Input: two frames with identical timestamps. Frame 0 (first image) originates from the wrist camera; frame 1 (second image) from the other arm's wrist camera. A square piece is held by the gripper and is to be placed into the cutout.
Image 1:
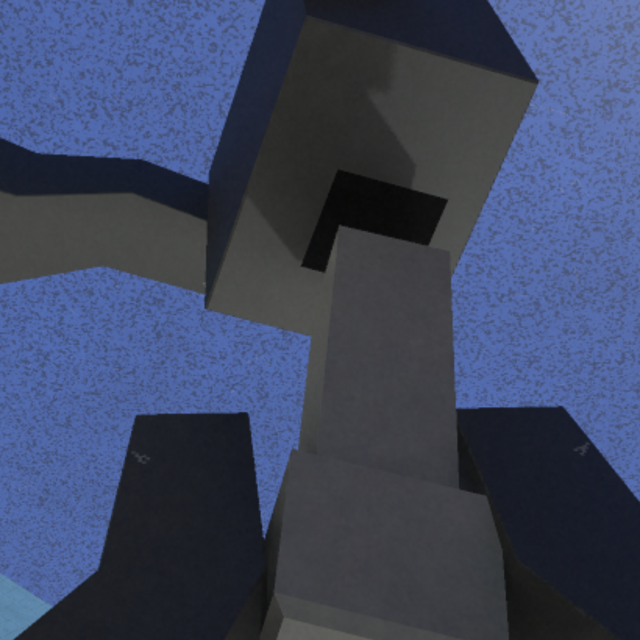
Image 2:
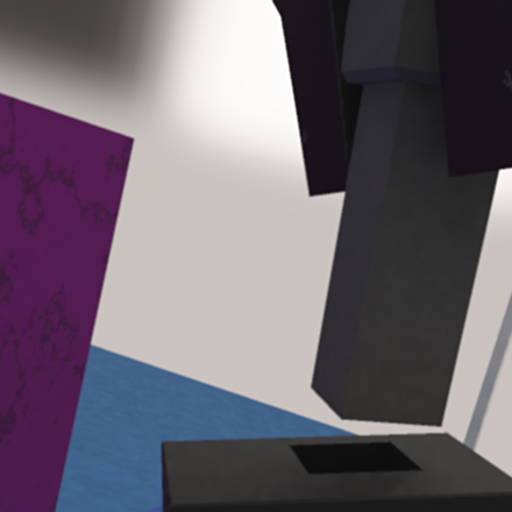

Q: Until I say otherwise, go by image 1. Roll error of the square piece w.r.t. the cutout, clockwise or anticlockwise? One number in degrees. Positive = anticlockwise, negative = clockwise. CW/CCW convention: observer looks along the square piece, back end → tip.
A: 6
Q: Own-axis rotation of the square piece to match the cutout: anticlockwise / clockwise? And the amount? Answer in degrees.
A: 6° clockwise
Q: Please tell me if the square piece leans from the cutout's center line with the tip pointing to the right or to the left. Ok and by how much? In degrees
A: 9° right
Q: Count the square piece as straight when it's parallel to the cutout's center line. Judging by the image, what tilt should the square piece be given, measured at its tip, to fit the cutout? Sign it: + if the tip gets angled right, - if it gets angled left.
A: -9°
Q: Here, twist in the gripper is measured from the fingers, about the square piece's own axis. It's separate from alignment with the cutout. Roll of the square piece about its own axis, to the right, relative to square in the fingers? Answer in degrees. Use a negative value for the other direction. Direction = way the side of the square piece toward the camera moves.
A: 10
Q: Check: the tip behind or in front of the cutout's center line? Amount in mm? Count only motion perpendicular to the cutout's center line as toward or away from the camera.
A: 2.7 mm behind
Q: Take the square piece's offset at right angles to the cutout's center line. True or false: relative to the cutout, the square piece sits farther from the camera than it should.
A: True
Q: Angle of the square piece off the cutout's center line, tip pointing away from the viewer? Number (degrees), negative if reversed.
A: -4
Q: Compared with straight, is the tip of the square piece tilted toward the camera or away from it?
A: The tip is tilted 4° toward the camera.
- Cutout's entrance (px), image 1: (373, 233)
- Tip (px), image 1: (380, 281)
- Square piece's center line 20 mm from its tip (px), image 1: (374, 413)
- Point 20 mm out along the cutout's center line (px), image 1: (397, 337)
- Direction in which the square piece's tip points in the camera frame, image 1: [0.16, -0.51, 0.84]
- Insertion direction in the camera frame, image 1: [0.03, -0.43, 0.90]
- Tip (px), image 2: (373, 406)
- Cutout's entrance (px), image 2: (352, 457)
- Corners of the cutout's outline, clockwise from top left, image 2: (288, 445), (390, 441), (423, 470), (308, 474)
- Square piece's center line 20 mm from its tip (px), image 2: (408, 229)
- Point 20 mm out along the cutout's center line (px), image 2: (357, 279)
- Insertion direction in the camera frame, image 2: [0.01, 0.97, 0.22]
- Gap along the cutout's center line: 5.6 mm
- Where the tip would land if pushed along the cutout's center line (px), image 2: (371, 454)
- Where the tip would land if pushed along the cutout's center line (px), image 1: (374, 255)
